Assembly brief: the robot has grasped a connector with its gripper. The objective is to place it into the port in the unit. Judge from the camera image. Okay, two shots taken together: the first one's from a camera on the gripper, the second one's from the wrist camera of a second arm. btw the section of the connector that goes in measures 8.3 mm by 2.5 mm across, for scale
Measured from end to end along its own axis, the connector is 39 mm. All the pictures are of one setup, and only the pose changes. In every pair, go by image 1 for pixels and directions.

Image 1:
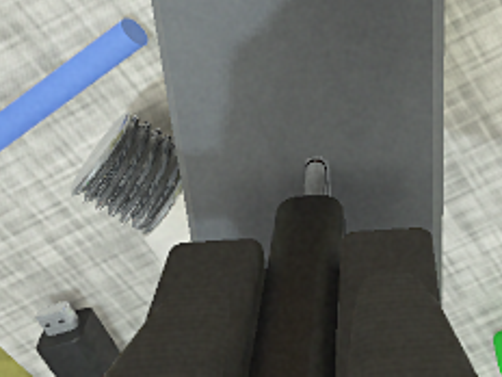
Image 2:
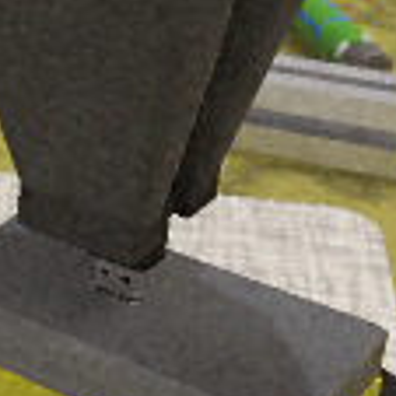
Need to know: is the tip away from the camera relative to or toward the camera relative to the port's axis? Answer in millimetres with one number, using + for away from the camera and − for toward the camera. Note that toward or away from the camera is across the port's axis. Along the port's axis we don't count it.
0
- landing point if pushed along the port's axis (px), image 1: (317, 183)

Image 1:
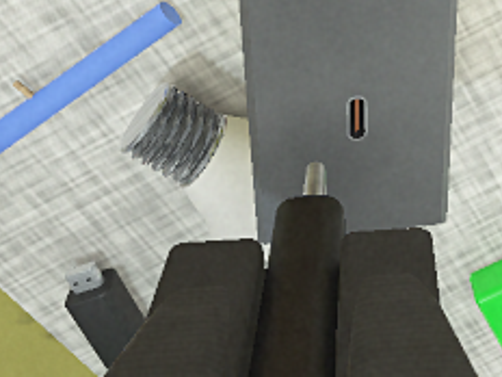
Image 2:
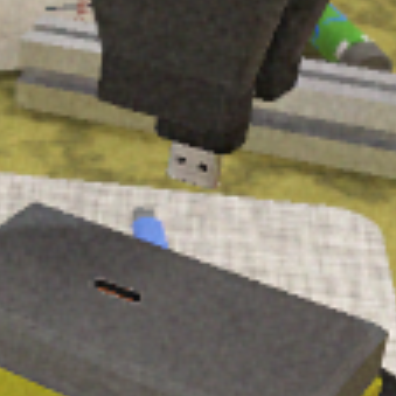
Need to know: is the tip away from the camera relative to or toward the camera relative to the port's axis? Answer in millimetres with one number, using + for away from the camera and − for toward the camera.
-7
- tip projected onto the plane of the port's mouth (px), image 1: (317, 87)
